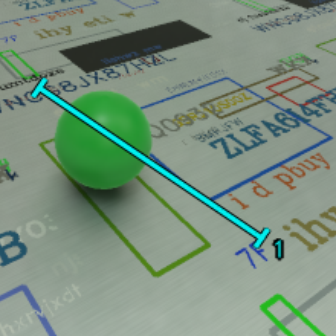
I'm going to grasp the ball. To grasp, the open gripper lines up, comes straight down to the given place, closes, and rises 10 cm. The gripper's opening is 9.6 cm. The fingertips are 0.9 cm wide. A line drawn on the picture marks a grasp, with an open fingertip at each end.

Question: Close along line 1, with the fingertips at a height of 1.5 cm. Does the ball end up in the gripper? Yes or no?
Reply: Yes
